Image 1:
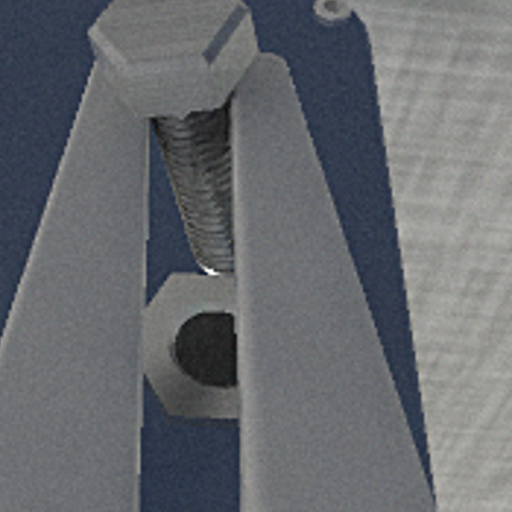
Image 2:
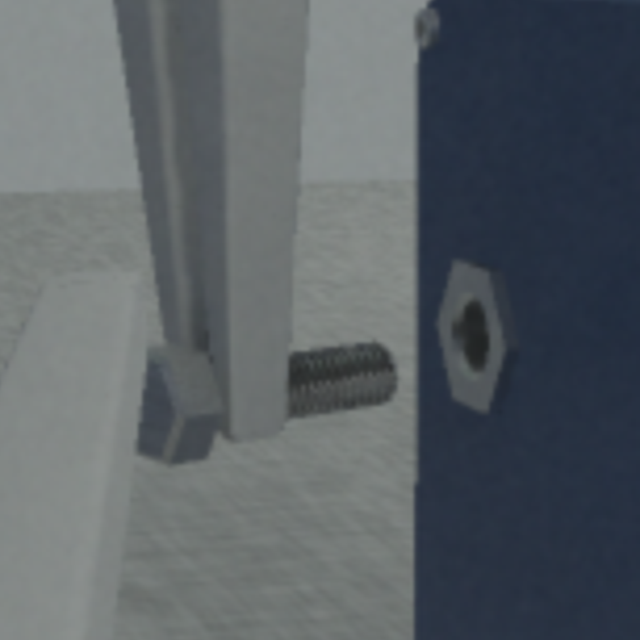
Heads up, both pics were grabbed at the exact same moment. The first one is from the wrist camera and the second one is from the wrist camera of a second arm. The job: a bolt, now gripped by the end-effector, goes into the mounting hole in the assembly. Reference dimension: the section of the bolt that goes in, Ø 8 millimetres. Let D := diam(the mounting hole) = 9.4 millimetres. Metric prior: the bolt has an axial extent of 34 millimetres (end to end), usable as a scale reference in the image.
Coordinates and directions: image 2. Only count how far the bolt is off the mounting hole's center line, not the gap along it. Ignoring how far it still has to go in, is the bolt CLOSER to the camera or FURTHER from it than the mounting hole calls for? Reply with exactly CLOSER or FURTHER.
FURTHER
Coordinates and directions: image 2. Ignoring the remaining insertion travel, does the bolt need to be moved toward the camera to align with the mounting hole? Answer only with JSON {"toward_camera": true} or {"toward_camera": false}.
{"toward_camera": true}
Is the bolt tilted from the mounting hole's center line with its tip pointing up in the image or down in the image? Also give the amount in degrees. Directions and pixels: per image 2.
Up, 3.1°
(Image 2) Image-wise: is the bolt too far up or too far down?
Too far down
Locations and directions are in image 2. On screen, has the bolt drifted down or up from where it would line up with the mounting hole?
Down
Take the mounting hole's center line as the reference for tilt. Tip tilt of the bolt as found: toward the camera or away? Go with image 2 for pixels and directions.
As found, the tip is tilted 16.0° away from the camera.
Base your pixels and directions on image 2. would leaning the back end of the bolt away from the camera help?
yes
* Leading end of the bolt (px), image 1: (230, 247)
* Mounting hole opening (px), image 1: (218, 343)
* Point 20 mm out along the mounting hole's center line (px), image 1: (240, 231)
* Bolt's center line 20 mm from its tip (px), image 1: (195, 121)
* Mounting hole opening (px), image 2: (470, 336)
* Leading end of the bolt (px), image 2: (379, 372)
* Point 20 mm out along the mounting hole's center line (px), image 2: (319, 346)
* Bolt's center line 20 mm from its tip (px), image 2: (246, 392)
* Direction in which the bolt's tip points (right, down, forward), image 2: [0.77, -0.08, 0.63]
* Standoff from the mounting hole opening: 12.1 mm
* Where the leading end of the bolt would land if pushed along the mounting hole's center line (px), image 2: (469, 366)
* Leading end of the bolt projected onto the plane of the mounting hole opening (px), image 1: (217, 313)
